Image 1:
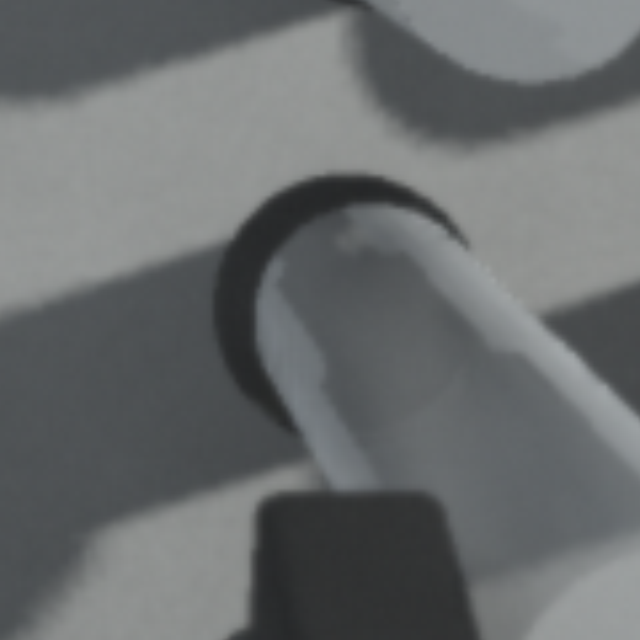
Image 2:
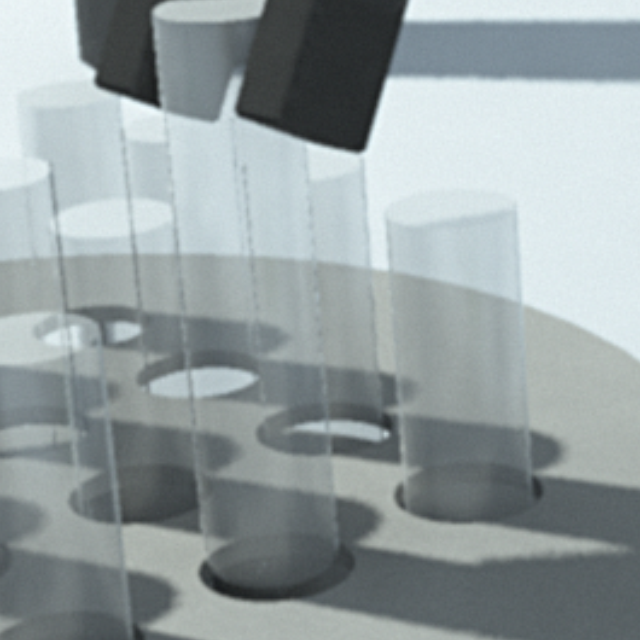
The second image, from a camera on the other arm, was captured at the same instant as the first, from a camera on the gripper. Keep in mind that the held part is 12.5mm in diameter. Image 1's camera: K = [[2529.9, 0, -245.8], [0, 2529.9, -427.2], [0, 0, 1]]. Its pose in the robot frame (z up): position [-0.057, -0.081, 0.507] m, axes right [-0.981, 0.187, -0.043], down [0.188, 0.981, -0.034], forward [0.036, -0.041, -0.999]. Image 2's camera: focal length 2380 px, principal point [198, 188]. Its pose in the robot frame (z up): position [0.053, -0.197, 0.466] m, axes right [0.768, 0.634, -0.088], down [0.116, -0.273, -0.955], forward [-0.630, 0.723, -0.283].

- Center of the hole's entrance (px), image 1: [349, 309]
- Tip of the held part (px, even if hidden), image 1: [369, 317]
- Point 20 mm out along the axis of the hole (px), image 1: [433, 421]
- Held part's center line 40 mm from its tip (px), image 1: [580, 592]
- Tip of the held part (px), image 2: [272, 560]
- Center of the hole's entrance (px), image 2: [276, 566]
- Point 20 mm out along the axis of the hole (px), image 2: [259, 365]
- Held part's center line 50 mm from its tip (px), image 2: [226, 39]
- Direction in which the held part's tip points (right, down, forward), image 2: [0.09, 0.96, 0.28]
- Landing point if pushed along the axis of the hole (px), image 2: [272, 562]
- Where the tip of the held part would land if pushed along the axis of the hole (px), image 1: [368, 316]
